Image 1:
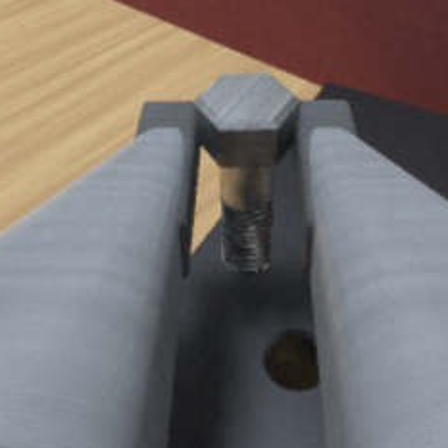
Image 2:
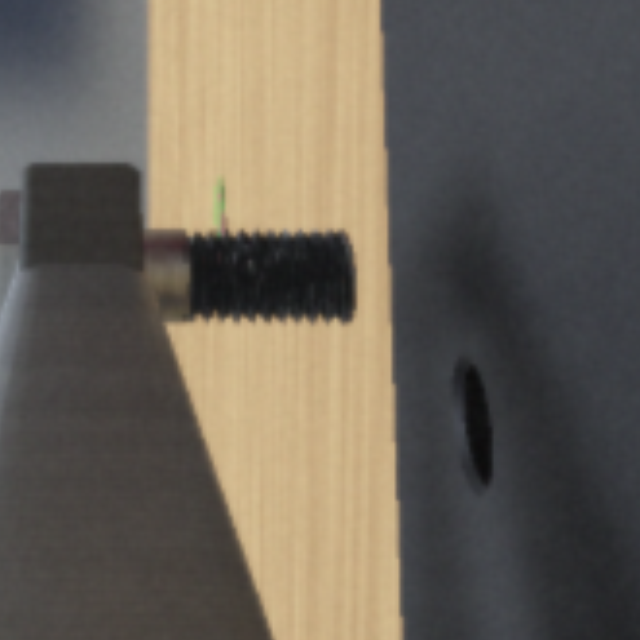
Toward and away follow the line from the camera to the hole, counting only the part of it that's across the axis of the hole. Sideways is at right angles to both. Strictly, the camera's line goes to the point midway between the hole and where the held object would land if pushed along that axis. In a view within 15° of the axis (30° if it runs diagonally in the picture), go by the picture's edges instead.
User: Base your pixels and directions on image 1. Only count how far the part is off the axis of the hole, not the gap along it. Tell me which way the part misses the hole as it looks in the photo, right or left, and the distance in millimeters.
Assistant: Left, 7.9 millimeters
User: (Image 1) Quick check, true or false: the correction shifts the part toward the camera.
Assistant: True
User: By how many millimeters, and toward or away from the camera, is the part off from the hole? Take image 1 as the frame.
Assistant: 12.9 mm away from the camera.
